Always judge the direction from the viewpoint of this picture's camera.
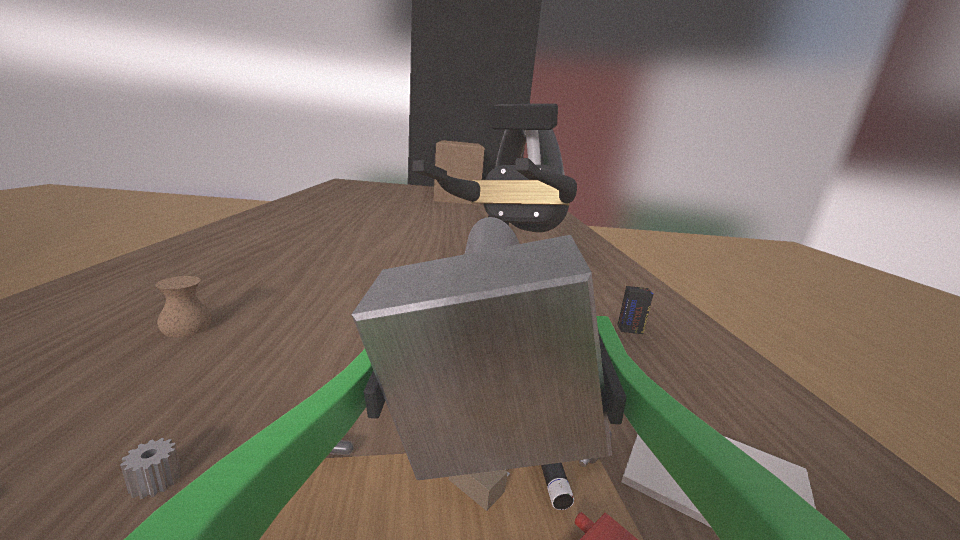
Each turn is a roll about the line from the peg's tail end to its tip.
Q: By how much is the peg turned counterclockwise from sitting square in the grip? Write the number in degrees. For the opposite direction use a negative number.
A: 12
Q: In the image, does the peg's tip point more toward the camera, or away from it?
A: away
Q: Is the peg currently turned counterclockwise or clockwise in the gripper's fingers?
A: counterclockwise
